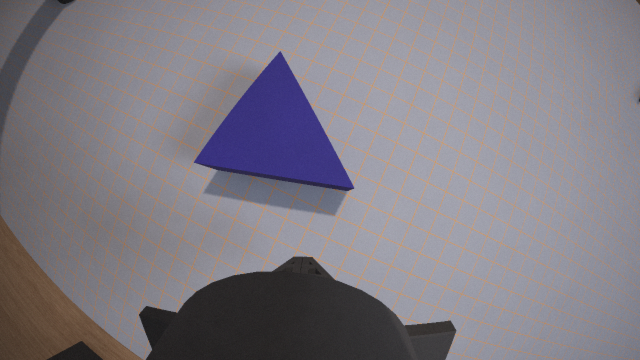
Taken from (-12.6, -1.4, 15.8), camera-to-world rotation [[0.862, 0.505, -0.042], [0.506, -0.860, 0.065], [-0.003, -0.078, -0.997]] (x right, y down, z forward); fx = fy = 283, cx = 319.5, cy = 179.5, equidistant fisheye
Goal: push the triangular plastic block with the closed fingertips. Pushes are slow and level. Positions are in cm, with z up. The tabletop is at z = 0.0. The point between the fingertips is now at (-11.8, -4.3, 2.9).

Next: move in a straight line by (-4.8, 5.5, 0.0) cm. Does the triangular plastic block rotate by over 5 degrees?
Yes.
